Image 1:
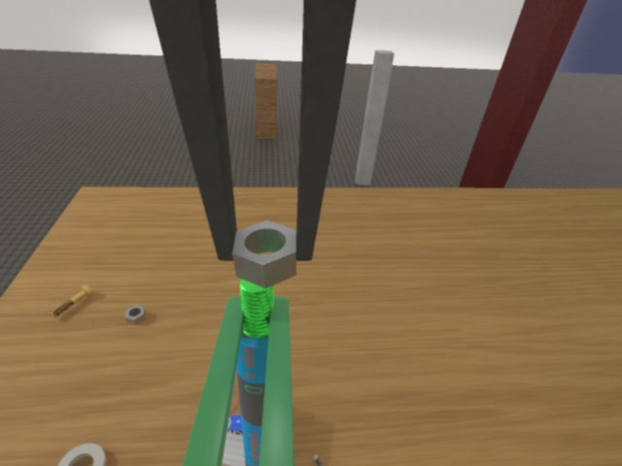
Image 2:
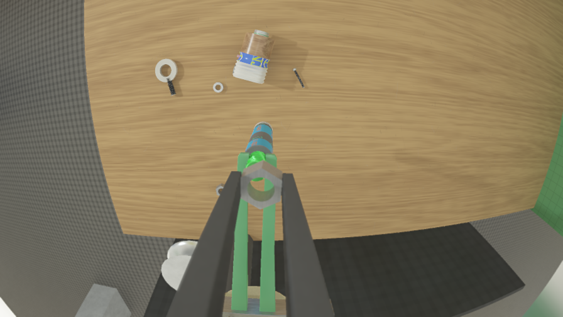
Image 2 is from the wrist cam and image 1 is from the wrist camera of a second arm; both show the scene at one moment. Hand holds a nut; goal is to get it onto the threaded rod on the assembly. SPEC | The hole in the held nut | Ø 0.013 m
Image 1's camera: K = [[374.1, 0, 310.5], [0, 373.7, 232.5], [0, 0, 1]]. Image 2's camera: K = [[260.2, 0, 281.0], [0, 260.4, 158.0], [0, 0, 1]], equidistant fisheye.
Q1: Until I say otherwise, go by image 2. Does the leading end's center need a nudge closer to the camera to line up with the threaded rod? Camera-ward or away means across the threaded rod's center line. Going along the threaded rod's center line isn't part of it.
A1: yes

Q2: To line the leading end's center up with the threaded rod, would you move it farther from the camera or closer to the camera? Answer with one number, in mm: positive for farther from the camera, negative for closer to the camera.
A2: -1.2

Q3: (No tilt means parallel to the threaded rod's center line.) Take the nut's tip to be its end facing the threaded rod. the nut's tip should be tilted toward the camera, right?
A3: no

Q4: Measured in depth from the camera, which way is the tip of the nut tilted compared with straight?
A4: Toward the camera

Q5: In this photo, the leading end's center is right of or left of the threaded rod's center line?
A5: right
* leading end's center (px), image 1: (267, 264)
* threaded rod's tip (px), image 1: (256, 281)
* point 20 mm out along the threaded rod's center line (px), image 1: (254, 232)
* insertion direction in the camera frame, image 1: [-0.04, 0.85, 0.52]
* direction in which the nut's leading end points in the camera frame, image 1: [0.00, 0.79, 0.62]
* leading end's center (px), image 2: (262, 180)
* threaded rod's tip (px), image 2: (255, 171)
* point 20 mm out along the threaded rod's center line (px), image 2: (253, 185)
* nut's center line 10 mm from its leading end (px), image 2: (260, 189)
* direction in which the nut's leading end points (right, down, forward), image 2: [0.02, -0.37, 0.93]
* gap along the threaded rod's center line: 8.3 mm
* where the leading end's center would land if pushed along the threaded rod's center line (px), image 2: (263, 174)
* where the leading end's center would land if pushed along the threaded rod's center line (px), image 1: (267, 284)

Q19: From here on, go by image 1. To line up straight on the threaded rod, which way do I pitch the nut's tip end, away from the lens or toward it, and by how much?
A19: Toward the lens, 6°

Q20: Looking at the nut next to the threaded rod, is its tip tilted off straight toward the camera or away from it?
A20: Its tip is tilted off away from the camera.
